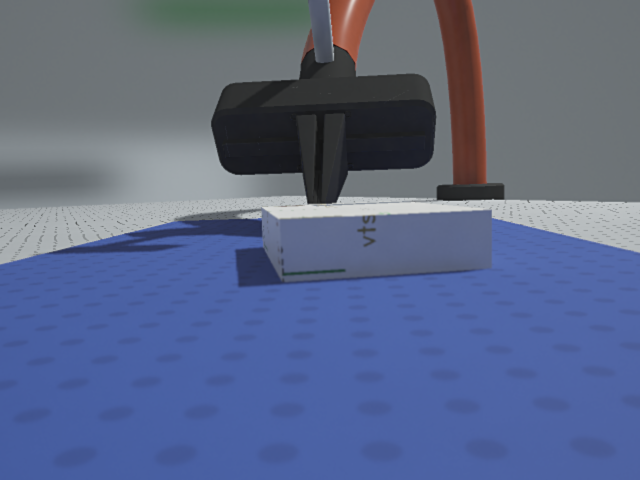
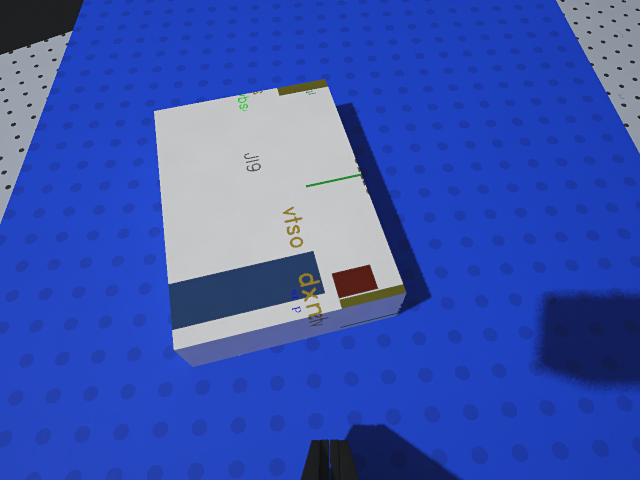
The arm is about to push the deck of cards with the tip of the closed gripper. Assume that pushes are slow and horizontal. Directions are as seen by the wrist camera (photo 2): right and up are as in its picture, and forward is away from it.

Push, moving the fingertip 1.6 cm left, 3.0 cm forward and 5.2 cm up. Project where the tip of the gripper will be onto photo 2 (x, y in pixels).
[280, 259]

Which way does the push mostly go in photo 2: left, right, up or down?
up

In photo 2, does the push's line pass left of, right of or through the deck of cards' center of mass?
Through it

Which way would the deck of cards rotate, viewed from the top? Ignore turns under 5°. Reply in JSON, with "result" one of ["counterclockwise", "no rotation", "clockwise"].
{"result": "no rotation"}

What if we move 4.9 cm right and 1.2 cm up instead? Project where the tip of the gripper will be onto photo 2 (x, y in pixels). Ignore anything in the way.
[514, 414]

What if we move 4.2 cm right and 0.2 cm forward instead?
[487, 457]
